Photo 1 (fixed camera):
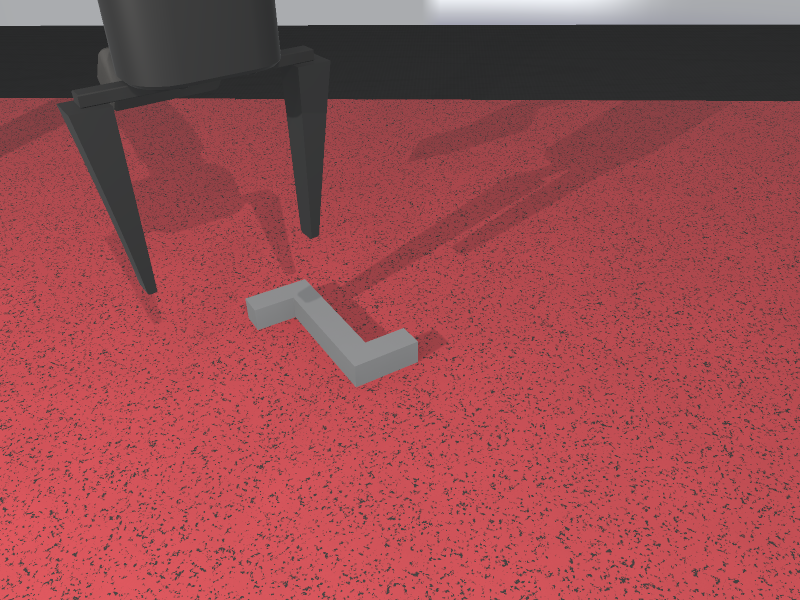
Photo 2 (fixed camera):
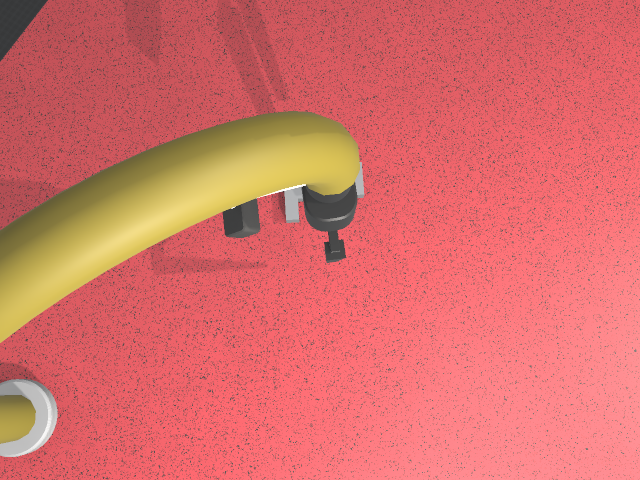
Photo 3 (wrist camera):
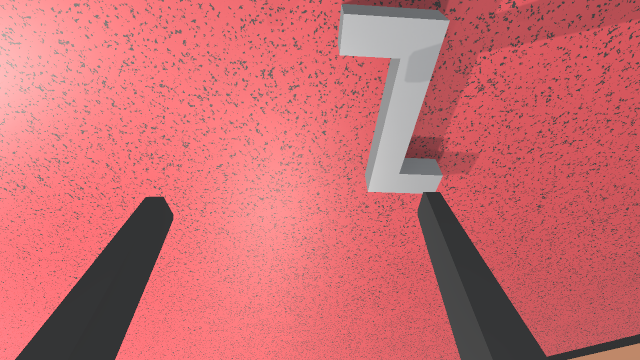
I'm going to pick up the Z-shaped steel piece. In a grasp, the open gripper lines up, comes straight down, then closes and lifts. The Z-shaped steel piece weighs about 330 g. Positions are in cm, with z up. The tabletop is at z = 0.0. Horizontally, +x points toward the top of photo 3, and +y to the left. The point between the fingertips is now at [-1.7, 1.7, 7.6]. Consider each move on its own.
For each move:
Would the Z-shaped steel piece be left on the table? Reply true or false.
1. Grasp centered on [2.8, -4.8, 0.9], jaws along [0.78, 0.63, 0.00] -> true
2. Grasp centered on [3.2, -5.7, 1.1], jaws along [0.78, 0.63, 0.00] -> true
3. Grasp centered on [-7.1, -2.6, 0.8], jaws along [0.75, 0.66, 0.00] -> true
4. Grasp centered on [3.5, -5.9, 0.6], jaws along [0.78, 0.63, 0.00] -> true
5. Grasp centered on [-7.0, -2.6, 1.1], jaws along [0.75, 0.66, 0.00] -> true
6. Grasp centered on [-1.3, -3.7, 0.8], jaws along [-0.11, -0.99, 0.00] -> false
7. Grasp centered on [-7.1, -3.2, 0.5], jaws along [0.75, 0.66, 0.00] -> true
